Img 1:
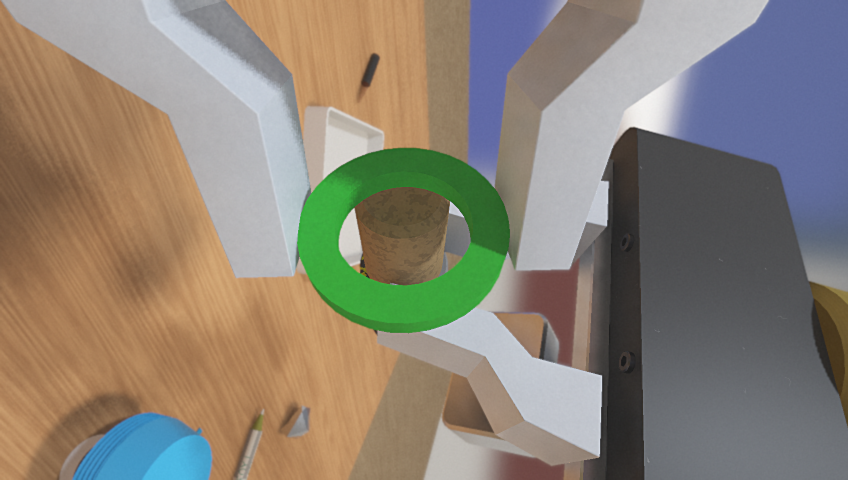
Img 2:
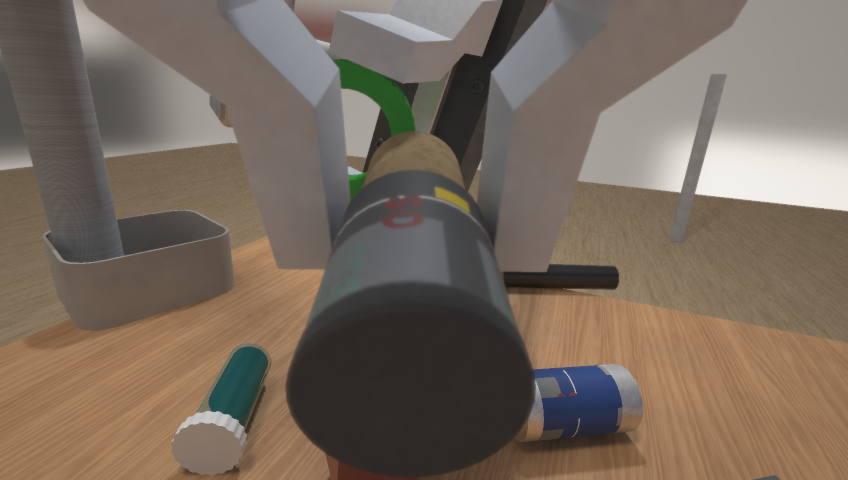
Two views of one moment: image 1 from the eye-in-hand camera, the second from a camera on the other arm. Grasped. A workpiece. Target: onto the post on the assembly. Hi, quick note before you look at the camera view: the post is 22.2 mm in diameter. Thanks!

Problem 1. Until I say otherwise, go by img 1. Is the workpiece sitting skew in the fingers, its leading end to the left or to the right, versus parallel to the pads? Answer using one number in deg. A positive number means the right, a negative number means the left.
+1
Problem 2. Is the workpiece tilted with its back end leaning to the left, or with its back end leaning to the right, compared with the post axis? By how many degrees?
left, 1 degree
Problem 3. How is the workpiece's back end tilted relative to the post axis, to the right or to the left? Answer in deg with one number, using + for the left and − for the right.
+1
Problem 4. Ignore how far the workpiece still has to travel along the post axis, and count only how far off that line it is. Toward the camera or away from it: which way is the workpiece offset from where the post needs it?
Toward
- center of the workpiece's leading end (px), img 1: (404, 237)
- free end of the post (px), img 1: (401, 192)
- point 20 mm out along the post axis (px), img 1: (399, 124)
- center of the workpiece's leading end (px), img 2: (345, 136)
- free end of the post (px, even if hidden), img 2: (414, 174)
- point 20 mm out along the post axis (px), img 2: (414, 149)
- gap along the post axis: 10 mm
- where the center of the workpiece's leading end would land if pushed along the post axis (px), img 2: (339, 148)
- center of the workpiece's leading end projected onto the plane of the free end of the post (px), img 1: (405, 265)
